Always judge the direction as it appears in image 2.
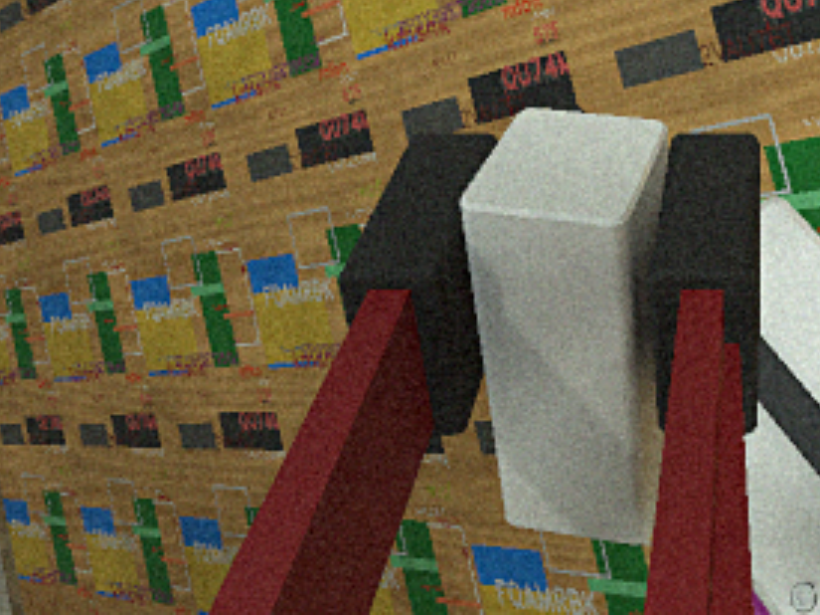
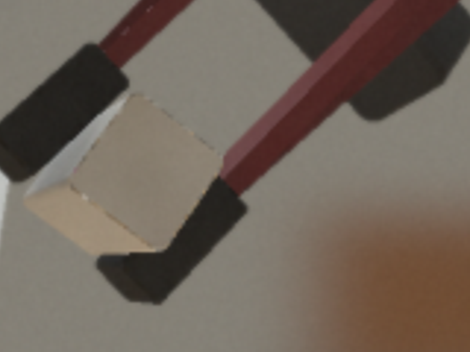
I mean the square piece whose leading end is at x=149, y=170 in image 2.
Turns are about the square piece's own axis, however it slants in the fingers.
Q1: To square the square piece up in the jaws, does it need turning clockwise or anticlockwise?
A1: clockwise
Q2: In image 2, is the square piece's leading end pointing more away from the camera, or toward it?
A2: toward
